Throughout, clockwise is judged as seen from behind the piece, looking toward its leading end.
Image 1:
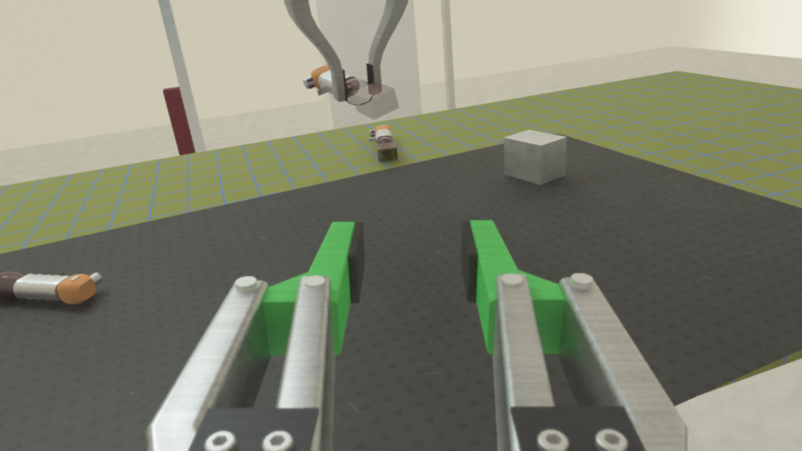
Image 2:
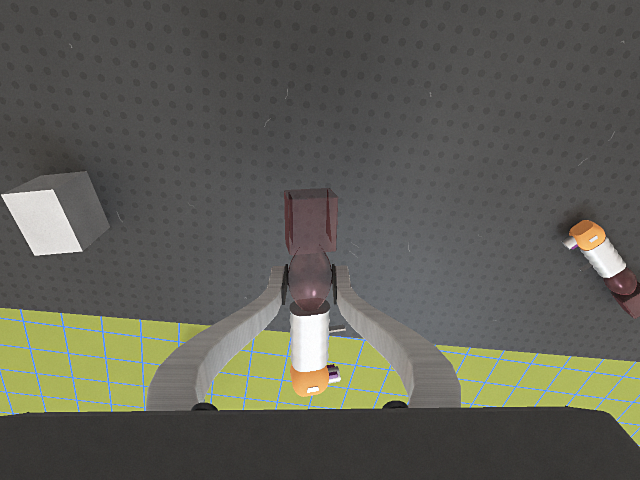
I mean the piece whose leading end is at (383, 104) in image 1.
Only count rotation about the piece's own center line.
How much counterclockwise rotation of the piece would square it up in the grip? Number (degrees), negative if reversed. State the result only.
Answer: 13
